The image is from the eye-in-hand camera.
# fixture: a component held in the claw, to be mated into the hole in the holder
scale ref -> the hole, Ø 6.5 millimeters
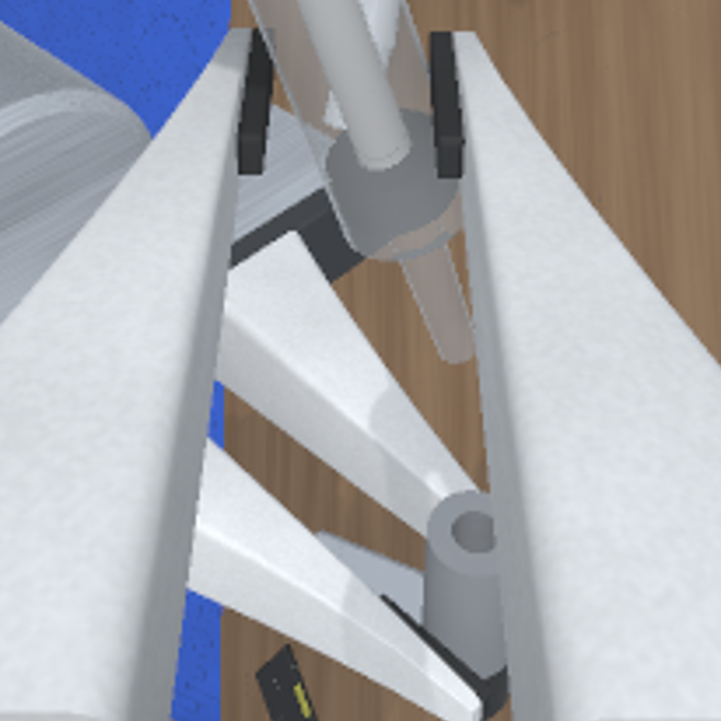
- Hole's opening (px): x=476, y=532
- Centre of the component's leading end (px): x=458, y=347
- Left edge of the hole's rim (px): x=451, y=529
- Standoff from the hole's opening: 36.4 mm
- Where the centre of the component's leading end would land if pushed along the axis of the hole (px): x=445, y=560
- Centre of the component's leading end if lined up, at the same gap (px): x=492, y=321

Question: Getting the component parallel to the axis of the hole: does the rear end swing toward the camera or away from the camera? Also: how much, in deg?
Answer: Away, 7°

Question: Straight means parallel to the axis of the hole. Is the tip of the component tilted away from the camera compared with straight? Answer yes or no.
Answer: yes

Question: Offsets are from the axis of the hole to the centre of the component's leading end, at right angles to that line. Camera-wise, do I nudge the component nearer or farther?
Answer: farther

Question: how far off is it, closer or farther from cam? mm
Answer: closer, 4.8 mm

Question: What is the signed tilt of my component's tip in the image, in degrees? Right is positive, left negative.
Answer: 17°
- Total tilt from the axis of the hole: 18°
